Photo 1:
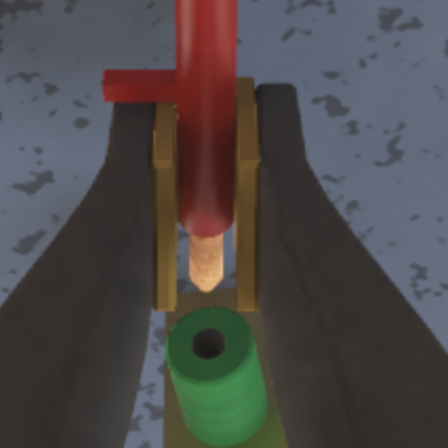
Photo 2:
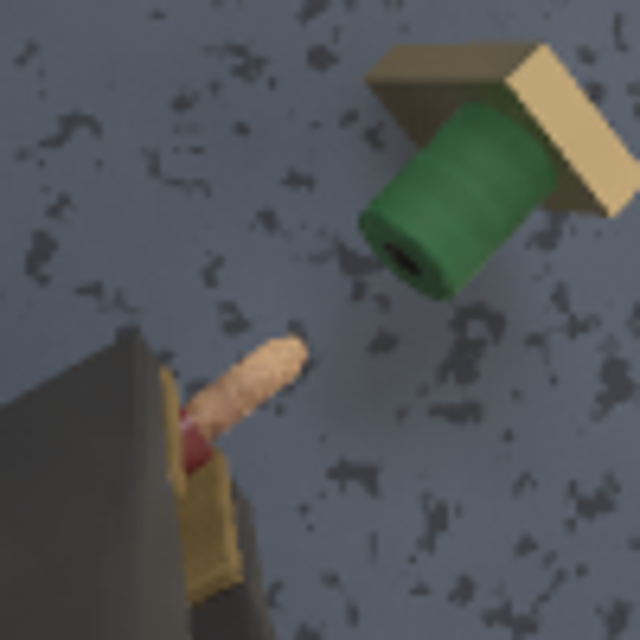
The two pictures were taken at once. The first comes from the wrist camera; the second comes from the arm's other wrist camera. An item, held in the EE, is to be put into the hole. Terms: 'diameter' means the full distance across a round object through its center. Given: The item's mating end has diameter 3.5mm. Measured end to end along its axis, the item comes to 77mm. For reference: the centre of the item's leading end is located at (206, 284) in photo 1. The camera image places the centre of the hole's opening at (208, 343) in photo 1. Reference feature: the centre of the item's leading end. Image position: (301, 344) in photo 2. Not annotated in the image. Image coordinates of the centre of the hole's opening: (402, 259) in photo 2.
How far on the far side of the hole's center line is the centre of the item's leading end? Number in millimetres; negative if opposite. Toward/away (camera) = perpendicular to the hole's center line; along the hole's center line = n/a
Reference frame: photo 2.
-0.6
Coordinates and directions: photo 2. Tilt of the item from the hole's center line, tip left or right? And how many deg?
right, 9 degrees
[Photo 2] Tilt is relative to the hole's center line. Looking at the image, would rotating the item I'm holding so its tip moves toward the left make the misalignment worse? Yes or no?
No
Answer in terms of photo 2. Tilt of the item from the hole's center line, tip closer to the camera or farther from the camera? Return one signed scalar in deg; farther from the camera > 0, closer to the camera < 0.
0
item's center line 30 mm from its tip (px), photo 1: (206, 82)
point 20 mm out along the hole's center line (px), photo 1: (180, 236)
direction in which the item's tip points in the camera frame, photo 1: [0.00, 0.81, 0.59]
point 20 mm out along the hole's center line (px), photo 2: (235, 437)
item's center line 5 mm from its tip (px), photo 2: (251, 382)
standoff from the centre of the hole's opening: 11.1 mm
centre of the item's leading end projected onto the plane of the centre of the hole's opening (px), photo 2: (392, 247)
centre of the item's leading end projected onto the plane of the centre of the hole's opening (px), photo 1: (220, 342)
